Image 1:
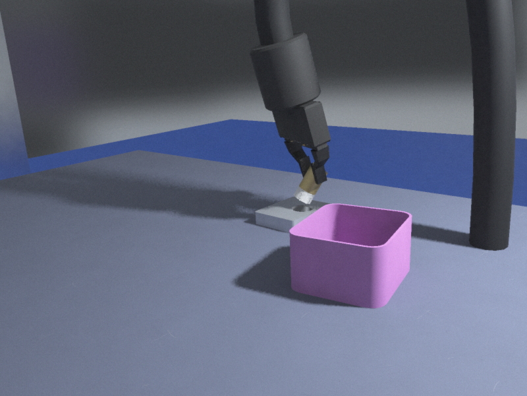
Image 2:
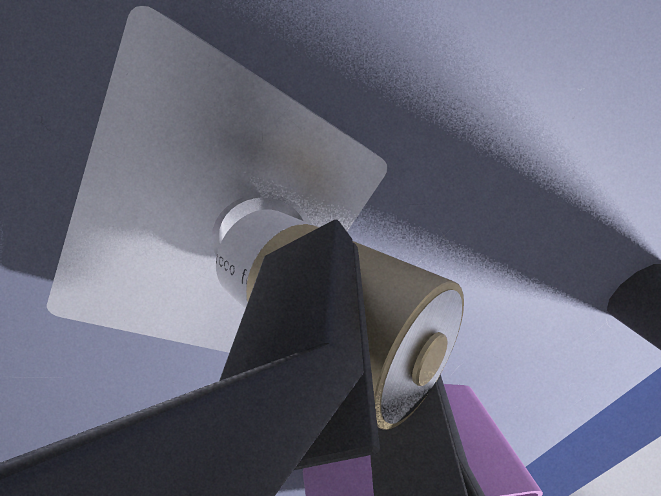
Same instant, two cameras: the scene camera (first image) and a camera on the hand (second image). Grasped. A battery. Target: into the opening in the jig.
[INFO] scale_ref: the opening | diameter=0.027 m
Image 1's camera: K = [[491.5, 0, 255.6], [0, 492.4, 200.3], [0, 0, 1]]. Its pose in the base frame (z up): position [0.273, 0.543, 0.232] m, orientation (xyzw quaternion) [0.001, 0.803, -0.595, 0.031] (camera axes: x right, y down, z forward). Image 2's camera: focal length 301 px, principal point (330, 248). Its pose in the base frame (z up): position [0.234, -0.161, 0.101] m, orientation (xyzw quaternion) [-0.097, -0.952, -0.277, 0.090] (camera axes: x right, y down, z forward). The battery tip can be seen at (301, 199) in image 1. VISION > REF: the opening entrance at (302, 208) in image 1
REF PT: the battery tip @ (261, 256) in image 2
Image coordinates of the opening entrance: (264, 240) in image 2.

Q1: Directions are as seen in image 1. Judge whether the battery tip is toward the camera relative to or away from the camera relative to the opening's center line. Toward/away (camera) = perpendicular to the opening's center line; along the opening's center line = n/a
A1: Away
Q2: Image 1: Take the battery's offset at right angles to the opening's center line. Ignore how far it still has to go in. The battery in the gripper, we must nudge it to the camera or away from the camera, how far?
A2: To the camera, 2.5 mm.
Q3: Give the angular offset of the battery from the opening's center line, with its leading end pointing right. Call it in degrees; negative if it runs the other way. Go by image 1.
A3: -31
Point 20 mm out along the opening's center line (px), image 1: (302, 194)
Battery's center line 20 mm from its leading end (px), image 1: (308, 187)
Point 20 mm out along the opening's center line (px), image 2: (268, 279)
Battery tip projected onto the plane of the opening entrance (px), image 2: (260, 234)
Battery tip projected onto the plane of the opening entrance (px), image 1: (302, 207)
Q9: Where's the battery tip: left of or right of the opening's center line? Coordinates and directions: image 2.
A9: Left
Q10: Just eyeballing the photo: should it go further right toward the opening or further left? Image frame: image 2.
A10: It should go further right.
